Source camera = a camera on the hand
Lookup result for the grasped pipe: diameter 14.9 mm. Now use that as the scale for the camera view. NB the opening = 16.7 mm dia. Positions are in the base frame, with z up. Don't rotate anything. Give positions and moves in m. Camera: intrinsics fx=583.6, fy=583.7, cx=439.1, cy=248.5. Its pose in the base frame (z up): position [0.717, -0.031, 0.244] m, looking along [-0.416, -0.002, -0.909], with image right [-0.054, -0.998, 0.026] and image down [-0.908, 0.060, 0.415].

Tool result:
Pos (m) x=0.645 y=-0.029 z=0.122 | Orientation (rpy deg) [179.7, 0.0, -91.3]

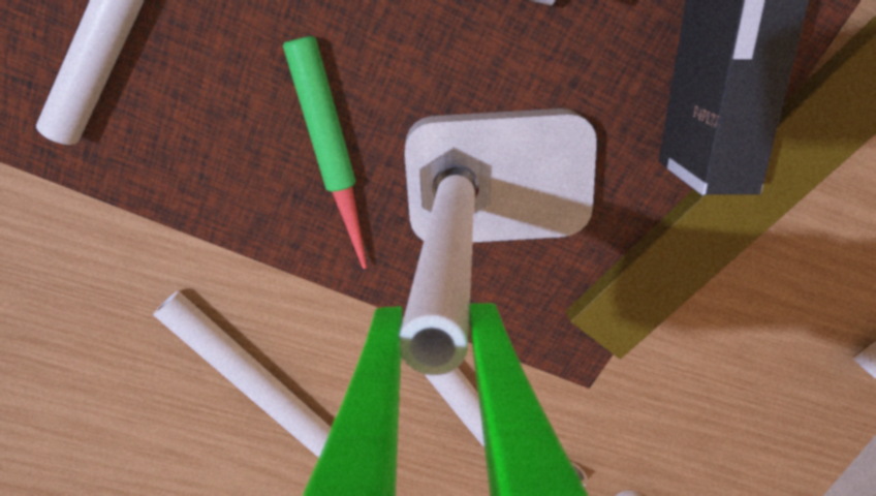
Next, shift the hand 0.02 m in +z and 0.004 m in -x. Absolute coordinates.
x=0.641 y=-0.029 z=0.142

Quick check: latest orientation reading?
[179.7, 0.0, -91.3]

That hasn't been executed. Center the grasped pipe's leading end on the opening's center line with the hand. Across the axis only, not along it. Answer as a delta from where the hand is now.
x=-0.001 y=0.000 z=0.000
